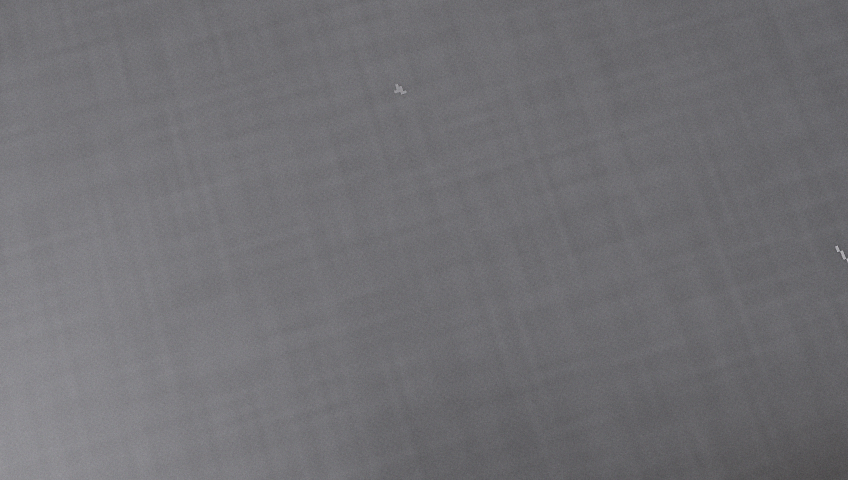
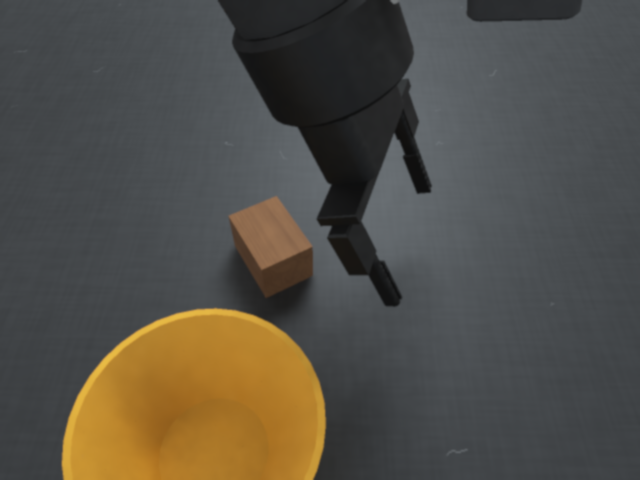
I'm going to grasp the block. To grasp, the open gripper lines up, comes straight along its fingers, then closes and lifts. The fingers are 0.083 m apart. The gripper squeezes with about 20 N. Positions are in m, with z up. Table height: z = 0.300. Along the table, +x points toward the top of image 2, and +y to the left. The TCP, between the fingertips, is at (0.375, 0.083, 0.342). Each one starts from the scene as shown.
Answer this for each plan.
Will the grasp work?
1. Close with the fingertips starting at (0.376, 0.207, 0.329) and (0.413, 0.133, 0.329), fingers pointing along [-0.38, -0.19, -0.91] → Yes.
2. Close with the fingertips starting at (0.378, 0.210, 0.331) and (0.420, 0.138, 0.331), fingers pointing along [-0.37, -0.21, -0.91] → Yes.
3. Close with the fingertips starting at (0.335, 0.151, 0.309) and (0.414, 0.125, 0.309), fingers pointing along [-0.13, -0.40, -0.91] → No.
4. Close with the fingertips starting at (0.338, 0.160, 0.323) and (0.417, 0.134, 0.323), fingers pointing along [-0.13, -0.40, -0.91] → No.
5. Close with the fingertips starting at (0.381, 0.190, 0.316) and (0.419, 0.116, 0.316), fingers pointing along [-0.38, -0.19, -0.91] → Yes.
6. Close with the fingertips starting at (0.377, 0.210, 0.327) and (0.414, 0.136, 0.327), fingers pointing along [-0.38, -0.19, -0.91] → Yes.
